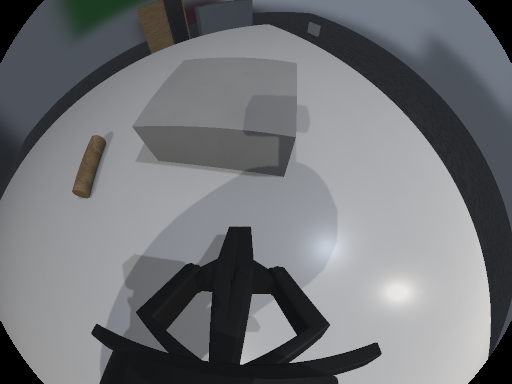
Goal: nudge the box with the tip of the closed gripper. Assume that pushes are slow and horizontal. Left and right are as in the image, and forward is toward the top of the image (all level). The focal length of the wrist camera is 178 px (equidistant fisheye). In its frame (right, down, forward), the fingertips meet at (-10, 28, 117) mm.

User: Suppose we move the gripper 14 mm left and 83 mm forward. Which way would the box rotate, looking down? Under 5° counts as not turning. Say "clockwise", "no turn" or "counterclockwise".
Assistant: no turn

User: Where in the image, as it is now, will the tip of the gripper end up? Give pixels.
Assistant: (228, 136)

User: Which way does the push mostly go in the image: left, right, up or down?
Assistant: up
